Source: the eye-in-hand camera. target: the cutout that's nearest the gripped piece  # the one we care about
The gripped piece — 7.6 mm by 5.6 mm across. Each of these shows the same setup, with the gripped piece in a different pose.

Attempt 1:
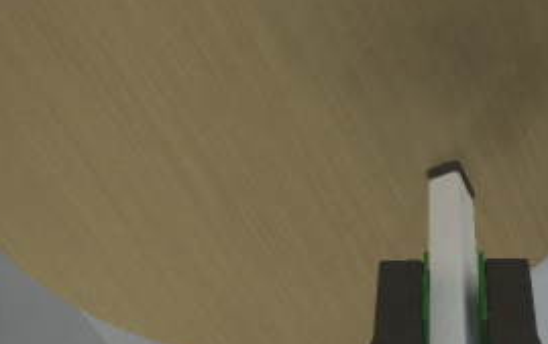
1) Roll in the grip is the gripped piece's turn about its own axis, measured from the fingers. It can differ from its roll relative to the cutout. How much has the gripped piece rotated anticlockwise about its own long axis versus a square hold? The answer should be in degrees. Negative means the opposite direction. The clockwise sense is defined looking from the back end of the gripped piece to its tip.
21

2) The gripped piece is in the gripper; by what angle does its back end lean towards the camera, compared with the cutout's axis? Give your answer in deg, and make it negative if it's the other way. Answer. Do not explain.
0

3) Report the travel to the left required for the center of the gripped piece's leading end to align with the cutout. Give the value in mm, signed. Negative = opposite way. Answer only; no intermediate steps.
-0.1

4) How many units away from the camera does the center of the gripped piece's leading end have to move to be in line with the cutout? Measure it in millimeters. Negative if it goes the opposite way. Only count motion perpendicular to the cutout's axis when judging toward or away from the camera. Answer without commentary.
0.3

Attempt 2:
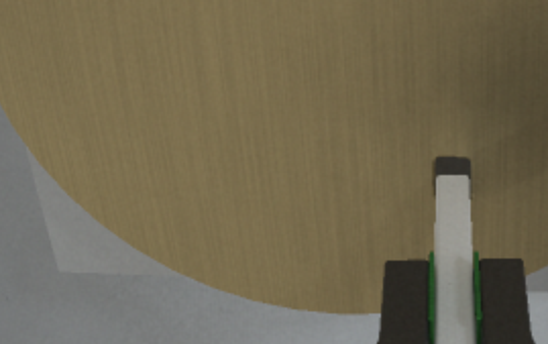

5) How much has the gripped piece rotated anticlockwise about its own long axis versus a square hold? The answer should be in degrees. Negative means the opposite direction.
0

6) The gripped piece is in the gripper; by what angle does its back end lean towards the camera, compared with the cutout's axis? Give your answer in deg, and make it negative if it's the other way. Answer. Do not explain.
-2

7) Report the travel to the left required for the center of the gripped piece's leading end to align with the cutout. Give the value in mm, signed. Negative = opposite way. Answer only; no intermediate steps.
0.4

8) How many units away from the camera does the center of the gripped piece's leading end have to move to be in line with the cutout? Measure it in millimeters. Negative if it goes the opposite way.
-1.7

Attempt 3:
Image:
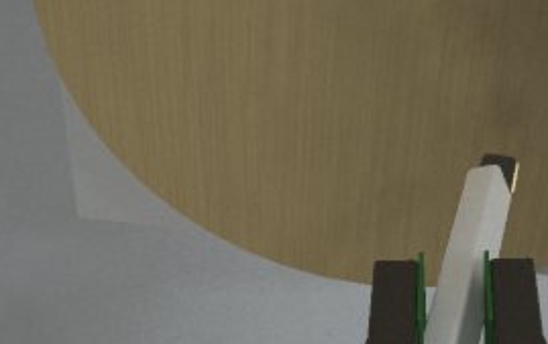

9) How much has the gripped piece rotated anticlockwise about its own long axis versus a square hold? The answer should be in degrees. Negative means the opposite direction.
19

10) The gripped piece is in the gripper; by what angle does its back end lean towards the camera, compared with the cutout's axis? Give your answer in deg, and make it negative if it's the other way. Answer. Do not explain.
-3

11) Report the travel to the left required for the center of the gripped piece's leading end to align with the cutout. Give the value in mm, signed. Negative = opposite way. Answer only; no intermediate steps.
-1.1

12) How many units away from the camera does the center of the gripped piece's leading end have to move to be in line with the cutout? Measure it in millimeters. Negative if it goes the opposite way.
6.0

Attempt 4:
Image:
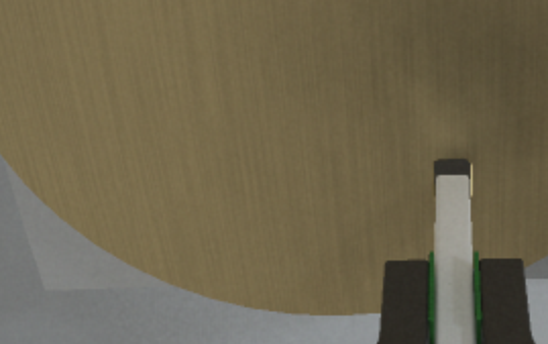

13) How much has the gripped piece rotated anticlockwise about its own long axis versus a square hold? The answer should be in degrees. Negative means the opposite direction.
0

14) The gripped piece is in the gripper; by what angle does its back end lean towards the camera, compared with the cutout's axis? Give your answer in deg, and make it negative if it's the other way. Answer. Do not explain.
0

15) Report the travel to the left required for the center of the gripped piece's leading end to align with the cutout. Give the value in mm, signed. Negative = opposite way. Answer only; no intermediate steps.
0.0

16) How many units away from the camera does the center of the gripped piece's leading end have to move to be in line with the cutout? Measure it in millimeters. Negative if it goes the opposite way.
0.0

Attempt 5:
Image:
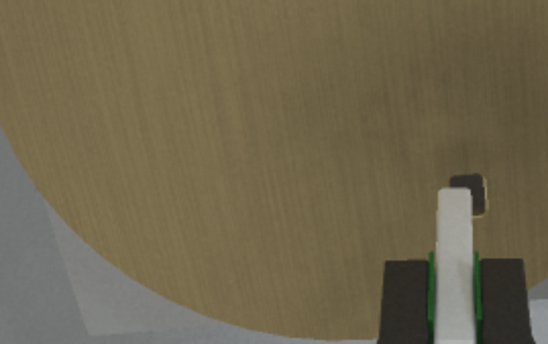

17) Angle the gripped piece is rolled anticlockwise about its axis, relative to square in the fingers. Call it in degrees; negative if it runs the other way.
0

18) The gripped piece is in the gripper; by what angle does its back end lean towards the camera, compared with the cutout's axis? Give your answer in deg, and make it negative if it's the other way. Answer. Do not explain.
0

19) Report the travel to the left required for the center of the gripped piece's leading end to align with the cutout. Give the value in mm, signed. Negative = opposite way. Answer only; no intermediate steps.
-2.3

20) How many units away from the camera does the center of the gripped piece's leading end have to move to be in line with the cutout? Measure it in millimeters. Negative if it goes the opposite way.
3.2

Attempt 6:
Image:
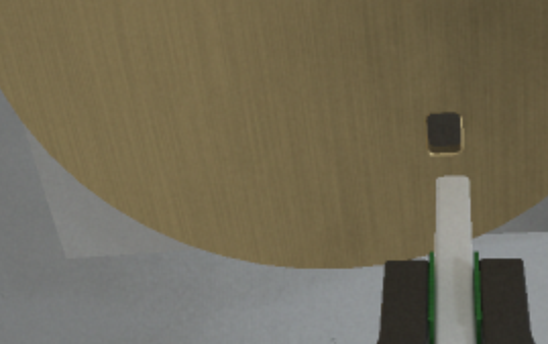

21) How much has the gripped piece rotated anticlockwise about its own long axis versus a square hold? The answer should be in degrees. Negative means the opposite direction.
0

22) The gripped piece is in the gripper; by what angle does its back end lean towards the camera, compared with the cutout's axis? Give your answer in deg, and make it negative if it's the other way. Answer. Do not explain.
0

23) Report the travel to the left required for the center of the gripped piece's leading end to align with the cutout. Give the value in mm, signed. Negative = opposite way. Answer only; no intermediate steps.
1.4

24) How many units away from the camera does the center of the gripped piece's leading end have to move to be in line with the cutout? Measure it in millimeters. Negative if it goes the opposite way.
-1.6

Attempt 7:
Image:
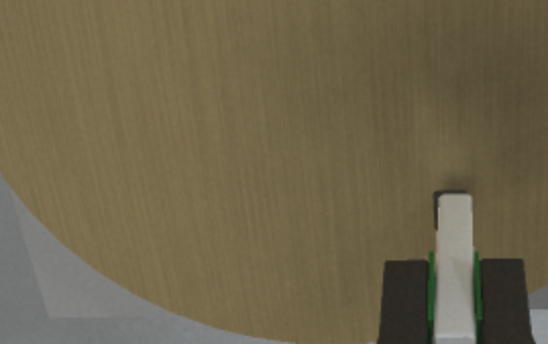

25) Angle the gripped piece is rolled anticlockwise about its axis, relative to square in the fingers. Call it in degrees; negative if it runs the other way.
0

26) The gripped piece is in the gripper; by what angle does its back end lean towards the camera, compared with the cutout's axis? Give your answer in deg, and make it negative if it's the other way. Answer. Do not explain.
7

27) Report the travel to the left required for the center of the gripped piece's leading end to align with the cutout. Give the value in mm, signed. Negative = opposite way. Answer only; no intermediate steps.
0.7

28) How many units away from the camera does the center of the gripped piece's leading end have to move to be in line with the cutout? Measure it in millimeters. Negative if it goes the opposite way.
1.6

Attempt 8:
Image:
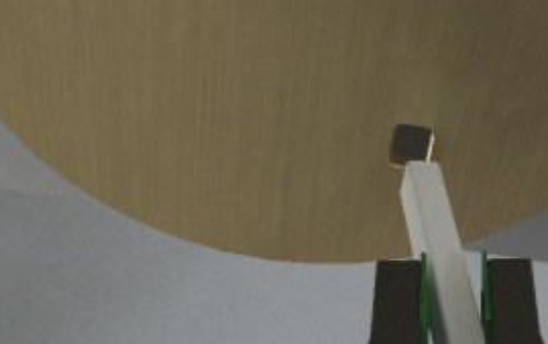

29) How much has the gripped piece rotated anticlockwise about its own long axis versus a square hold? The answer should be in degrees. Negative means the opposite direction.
-13

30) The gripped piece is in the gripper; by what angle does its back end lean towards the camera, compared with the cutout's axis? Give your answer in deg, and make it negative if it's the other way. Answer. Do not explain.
-2

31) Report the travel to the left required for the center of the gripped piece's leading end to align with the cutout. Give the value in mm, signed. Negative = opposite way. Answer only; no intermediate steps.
1.8

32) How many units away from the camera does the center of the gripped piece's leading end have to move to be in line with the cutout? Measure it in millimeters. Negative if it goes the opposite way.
-3.4
